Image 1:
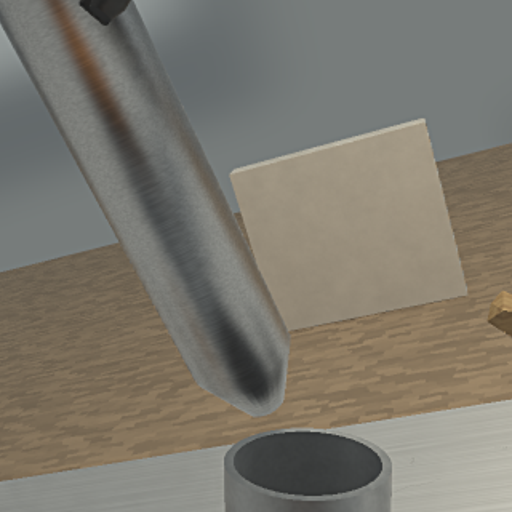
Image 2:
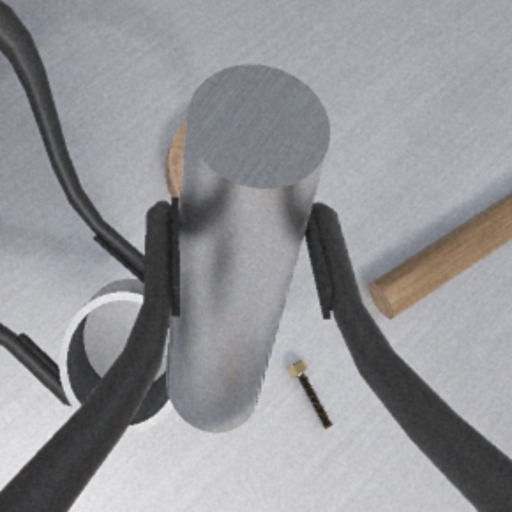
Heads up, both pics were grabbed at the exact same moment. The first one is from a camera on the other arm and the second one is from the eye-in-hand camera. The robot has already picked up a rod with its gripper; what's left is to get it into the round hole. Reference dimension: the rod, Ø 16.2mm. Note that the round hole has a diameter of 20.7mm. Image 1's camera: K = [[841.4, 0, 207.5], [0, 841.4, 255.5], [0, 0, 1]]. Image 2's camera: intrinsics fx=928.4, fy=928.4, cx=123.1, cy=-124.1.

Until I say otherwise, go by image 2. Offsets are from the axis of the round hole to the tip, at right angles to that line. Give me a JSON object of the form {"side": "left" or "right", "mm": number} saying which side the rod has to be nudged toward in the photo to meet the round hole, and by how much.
{"side": "left", "mm": 15.6}
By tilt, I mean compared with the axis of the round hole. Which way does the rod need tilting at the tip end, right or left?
Right
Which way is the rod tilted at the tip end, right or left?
Left
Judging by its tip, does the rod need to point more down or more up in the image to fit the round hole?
up
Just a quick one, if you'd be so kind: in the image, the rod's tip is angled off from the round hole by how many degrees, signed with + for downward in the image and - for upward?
+27°
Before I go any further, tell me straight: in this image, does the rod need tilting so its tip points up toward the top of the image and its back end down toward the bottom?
Yes
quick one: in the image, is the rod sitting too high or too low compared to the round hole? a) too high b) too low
b
